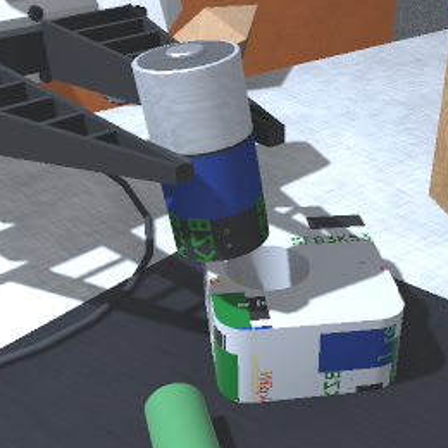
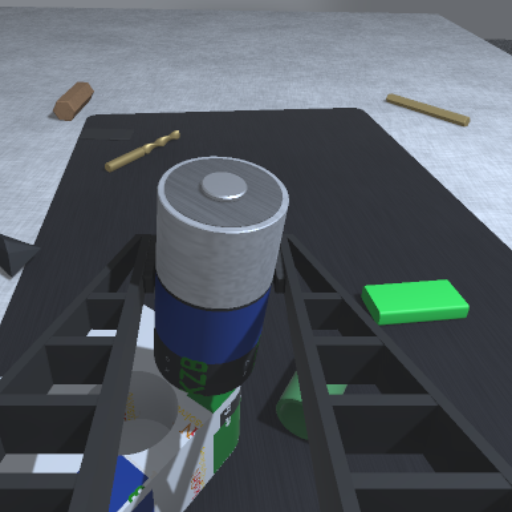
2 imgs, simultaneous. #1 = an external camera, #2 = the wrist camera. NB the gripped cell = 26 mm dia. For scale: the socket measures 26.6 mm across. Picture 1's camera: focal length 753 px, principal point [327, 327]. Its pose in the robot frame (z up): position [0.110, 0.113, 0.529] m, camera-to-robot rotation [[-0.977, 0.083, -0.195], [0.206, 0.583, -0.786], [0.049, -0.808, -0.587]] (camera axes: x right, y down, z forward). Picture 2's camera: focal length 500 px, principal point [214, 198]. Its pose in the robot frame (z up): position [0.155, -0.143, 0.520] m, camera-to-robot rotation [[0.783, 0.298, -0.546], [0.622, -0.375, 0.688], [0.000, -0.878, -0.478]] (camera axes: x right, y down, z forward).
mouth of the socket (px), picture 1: [267, 266]
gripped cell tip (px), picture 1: [223, 238]
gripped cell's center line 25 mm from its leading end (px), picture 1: [205, 153]
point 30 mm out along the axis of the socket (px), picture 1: [268, 177]
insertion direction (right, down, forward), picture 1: [-0.05, 0.81, 0.59]
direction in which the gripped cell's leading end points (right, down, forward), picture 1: [0.10, 0.81, 0.58]
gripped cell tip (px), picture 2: [204, 350]
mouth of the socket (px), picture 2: [129, 409]
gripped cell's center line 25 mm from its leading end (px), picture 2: [213, 280]
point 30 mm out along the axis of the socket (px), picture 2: [118, 324]
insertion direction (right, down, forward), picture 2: [0.00, 0.88, 0.48]
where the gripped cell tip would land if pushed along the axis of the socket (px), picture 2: [205, 402]
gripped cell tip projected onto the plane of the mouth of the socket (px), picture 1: [225, 296]

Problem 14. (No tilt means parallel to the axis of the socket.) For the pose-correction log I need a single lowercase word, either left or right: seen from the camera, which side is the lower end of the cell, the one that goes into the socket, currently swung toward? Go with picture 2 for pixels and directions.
left

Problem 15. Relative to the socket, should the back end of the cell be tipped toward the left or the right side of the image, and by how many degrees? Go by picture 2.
Toward the left side, 4 degrees

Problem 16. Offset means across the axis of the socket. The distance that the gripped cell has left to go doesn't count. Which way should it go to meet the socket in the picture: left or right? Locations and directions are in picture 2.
Left

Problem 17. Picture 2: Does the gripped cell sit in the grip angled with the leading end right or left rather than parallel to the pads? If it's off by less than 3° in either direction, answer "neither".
left

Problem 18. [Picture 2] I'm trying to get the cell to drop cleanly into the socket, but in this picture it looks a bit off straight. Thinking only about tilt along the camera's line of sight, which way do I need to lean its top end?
Away from the camera

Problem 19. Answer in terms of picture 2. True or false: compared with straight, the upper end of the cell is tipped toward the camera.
True
